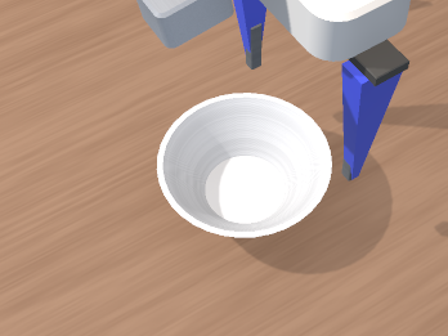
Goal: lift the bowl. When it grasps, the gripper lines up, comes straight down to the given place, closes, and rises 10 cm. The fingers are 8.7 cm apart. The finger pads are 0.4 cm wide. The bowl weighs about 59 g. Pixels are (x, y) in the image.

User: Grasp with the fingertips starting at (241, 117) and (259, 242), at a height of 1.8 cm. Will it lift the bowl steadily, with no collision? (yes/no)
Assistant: no
